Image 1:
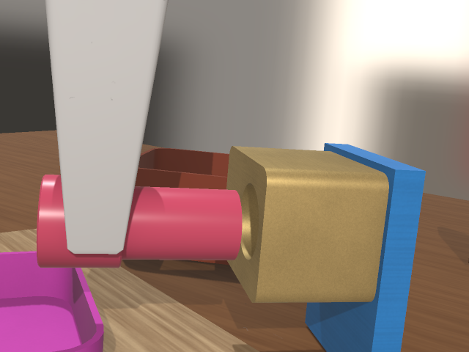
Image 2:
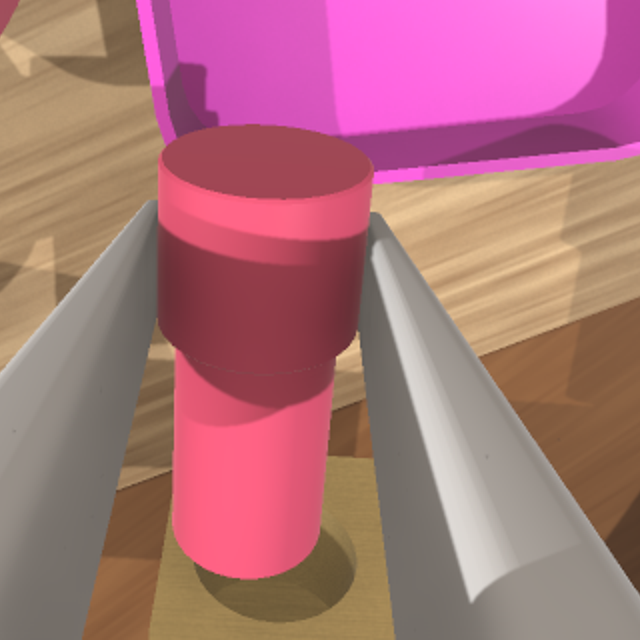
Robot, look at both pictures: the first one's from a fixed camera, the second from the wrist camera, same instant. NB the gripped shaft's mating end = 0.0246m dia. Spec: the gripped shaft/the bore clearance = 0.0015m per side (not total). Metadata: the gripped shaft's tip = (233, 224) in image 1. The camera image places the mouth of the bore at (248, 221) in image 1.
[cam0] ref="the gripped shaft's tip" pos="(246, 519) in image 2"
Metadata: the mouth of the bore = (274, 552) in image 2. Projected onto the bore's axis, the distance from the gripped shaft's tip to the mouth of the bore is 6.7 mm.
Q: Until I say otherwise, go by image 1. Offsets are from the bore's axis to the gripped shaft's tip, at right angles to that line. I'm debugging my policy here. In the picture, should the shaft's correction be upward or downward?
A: Upward
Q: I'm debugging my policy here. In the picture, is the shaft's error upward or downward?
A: Downward
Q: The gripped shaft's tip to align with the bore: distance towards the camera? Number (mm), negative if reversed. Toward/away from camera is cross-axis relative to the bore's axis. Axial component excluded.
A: -5.0
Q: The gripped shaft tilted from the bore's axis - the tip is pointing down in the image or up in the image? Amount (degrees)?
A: 0.0 degrees
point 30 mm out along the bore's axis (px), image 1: (165, 219)
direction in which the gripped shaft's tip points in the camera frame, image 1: [0.97, 0.05, 0.23]
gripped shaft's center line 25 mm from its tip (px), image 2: (253, 393)
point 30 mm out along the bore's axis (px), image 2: (287, 404)
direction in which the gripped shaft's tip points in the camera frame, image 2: [-0.05, 0.93, 0.36]
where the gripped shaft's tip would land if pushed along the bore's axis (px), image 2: (244, 550)
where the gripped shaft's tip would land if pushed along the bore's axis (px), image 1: (251, 225)
